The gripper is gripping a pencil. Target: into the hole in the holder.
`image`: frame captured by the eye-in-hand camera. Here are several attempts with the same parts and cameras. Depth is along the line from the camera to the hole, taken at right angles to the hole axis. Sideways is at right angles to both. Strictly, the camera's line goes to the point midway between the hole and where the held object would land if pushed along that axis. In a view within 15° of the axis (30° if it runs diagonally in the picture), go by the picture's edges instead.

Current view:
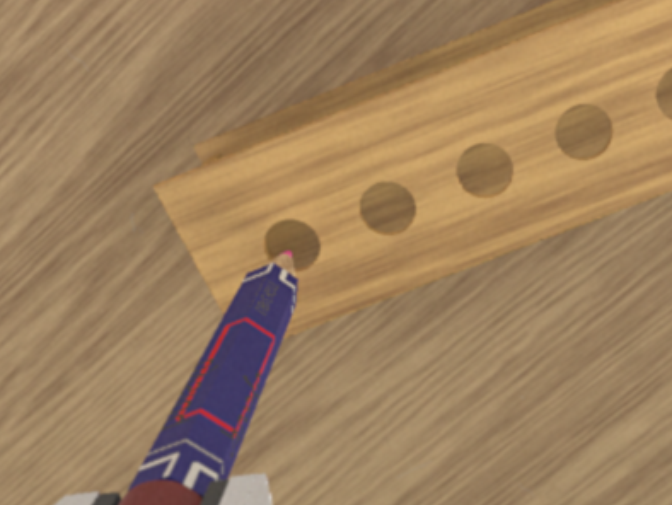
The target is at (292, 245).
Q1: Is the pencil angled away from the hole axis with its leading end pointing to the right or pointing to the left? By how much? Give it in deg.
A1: 0 degrees

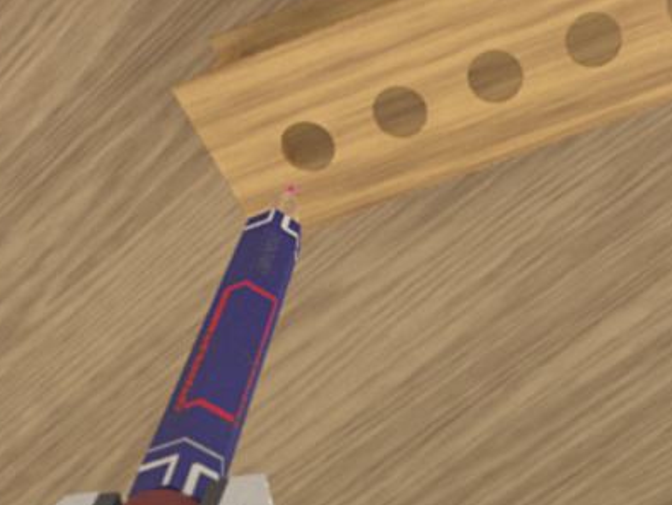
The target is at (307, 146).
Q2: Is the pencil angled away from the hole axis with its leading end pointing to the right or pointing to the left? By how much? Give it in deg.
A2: 0 degrees

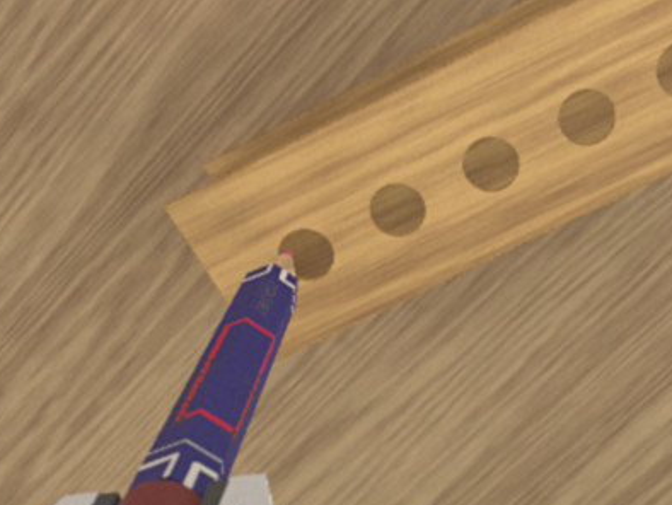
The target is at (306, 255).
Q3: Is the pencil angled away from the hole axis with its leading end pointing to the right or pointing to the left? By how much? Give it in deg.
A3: 0 degrees

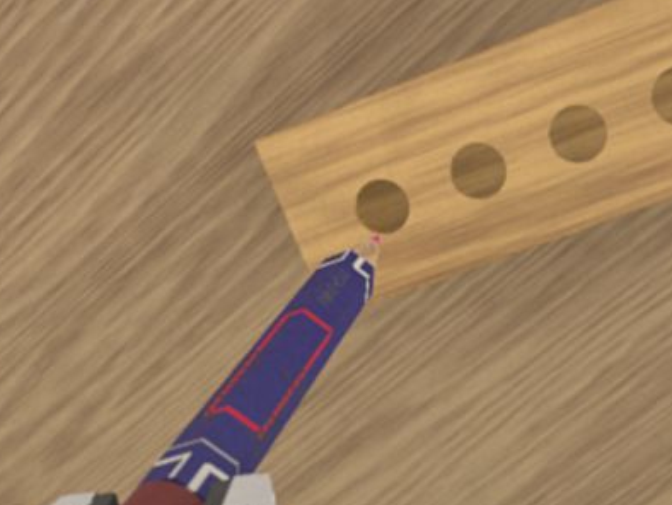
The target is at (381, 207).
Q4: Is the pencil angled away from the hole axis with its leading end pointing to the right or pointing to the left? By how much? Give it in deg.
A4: 3 degrees right

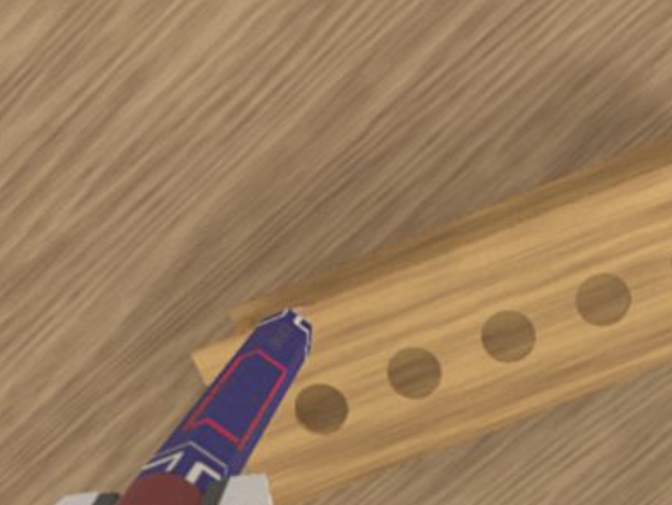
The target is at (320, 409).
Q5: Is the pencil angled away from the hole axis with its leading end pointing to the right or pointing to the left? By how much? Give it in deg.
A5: 1 degree right
